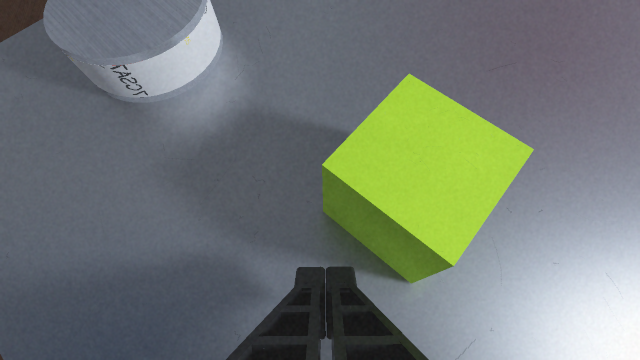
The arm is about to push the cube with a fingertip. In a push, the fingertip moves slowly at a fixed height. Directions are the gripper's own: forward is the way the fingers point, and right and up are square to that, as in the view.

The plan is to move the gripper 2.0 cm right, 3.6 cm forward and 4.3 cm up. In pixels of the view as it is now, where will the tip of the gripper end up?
(368, 154)

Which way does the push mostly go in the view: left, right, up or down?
up

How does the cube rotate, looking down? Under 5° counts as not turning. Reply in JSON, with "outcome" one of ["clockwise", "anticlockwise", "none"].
{"outcome": "clockwise"}
